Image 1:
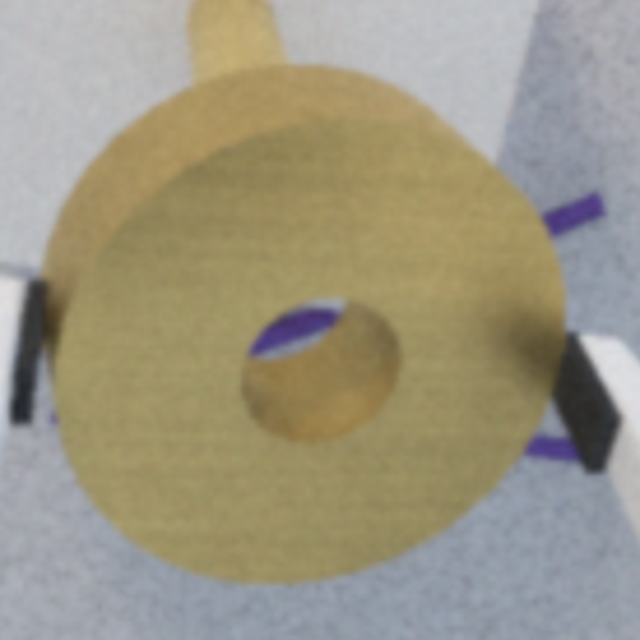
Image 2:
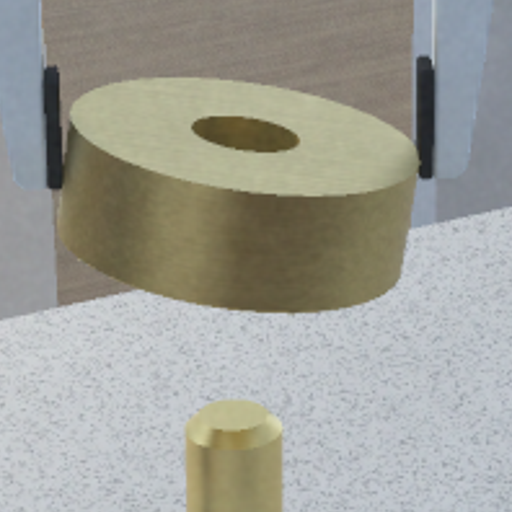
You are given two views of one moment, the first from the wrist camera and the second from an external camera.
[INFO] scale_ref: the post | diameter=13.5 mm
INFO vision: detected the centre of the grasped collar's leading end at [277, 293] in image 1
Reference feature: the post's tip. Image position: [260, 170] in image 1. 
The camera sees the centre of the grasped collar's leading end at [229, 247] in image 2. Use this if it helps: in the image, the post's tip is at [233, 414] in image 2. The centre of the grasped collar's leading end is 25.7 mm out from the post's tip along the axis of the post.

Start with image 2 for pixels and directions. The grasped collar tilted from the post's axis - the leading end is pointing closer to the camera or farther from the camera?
closer
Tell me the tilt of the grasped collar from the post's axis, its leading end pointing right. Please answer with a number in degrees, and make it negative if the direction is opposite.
-9
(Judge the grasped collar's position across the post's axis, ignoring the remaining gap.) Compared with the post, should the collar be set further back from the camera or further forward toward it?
Further back
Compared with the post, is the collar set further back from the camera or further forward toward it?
Further forward
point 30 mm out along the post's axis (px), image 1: [284, 298]
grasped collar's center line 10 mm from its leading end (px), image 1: [304, 341]
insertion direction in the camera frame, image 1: [0.05, -0.42, 0.91]
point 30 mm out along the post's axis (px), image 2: [229, 212]
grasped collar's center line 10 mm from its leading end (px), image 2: [239, 176]
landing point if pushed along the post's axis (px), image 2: [233, 420]
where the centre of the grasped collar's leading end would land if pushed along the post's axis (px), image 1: [257, 185]
